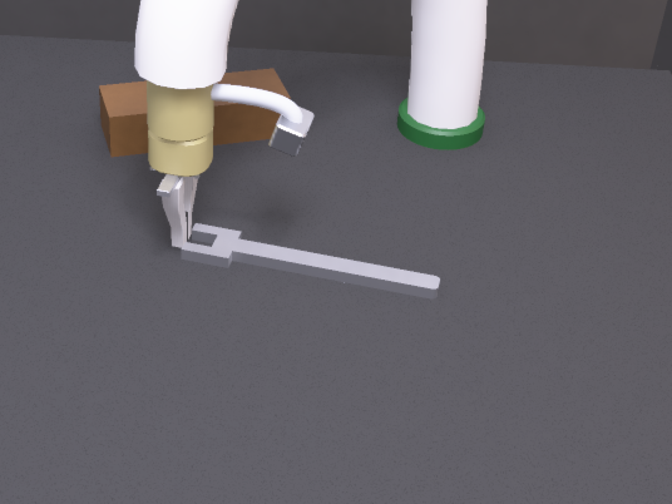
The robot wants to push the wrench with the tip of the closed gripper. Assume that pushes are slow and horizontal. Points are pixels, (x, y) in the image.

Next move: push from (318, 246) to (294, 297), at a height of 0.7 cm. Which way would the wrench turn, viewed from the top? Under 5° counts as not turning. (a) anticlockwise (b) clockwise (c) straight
b
